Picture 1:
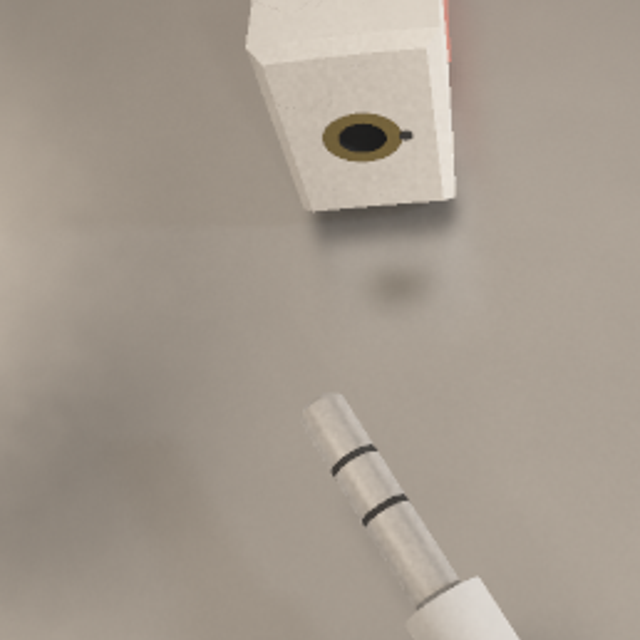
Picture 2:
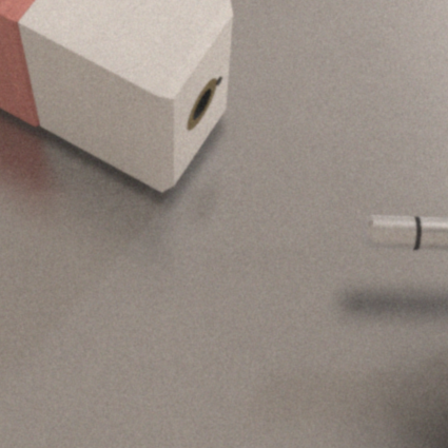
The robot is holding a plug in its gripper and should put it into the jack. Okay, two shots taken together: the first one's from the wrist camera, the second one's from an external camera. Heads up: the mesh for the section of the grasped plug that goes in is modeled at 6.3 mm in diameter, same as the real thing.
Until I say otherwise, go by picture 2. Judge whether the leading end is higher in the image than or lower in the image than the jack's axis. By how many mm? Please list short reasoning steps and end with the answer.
Leading end at (365, 231), jack at (202, 104)
Gap along the axis ≈ 39.6 mm
Pushed straight in, it lands at (185, 135)
Its miss has a component of 35.5 px toward the bottom of the picture
Scale that way ≈ 5.11 px/mm
Offset = 35.5 / 5.11 = 6.9 mm
Final answer: lower, 6.9 mm

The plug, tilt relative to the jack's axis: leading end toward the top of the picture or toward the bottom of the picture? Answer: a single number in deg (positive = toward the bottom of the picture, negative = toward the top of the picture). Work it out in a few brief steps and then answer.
Leading end at (365, 231)
10 mm back along its center line: (417, 233)
If it were straight, that would be at (412, 256)
The difference has a component of 23.0 px toward the top of the picture
At about 5.31 px/mm, that's 23.0 / 5.31 = 4.3 mm
Its tail end leans asin(4.3 / 10) = 25° that way, so its leading end points toward the bottom of the picture
Final answer: 25

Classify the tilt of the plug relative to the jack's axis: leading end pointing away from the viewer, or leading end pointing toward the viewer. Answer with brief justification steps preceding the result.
If it were straight, the plug would be seen about 86° from end-on
It's seen about 100° from end-on
Its tail end leans 100 - 86 = 14° away from the viewer, so its leading end points toward the viewer
Final answer: toward
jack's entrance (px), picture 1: (362, 138)
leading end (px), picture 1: (318, 403)
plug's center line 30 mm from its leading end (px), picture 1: (442, 601)
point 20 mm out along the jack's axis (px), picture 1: (361, 255)
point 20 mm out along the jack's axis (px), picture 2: (291, 151)
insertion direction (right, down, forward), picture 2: [-0.86, -0.46, 0.21]
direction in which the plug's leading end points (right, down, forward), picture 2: [-1.00, -0.04, -0.03]
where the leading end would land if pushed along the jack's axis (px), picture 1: (323, 155)
